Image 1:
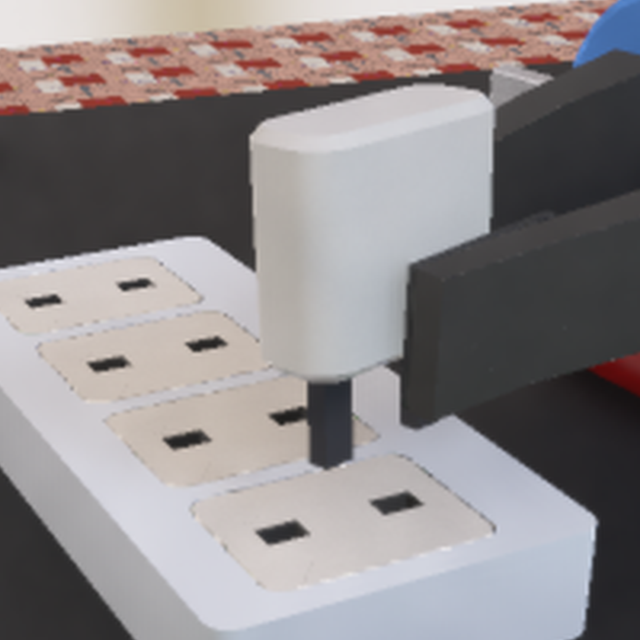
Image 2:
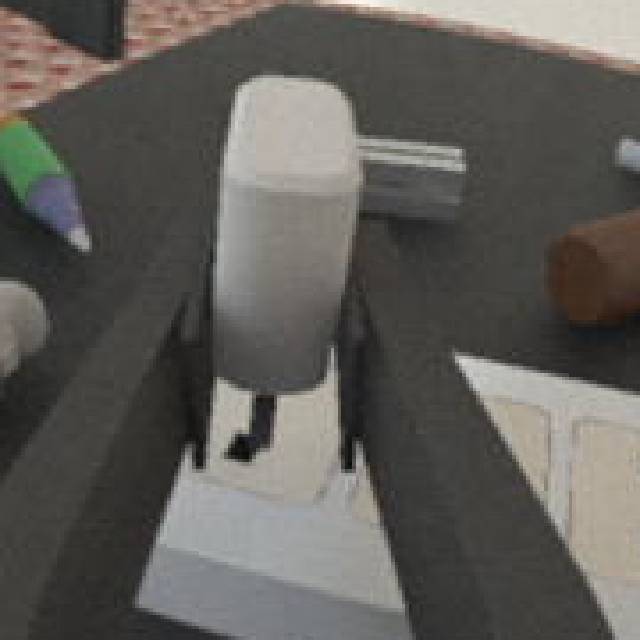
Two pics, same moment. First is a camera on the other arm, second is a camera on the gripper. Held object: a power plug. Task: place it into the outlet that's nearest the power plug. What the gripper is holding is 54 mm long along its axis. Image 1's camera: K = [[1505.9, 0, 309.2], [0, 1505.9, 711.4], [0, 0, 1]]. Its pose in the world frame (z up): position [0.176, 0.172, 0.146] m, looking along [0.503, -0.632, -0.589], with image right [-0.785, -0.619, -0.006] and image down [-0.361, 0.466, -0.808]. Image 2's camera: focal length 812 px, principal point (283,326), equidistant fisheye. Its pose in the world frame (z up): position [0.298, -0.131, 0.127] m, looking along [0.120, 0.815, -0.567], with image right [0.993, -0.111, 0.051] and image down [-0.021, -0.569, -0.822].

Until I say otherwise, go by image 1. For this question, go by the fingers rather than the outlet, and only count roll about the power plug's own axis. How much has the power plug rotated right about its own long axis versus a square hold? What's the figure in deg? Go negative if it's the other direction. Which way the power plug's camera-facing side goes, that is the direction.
0

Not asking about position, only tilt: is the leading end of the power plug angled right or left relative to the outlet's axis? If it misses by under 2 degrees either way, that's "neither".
neither

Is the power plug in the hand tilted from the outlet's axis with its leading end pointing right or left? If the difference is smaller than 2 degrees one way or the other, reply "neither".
neither

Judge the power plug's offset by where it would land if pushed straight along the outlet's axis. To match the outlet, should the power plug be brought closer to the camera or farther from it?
Closer

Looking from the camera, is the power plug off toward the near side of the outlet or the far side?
Far side

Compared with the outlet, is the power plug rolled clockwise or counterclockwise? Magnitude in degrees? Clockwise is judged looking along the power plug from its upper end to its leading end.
counterclockwise, 17 degrees

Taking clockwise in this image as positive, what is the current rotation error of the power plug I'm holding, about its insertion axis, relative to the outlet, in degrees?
-17°

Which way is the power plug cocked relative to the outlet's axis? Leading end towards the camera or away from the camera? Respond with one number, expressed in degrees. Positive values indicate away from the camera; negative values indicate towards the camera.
-3

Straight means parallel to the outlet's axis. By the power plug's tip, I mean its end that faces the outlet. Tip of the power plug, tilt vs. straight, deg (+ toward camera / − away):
3°
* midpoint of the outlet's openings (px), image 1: (340,517)
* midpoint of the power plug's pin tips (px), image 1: (377,443)
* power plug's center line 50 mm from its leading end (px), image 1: (375,133)
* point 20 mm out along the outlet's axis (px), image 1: (341,408)
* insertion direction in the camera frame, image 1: [0.01, 0.81, 0.59]
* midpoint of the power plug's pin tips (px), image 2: (262,397)
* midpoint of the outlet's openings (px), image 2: (262,412)
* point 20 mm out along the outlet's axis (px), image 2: (266,329)
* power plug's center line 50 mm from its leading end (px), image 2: (292,141)
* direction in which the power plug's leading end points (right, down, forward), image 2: [-0.10, 0.81, 0.58]
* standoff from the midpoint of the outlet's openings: 11.0 mm
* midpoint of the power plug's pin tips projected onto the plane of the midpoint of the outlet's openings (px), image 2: (260,441)
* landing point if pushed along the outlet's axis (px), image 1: (375,501)
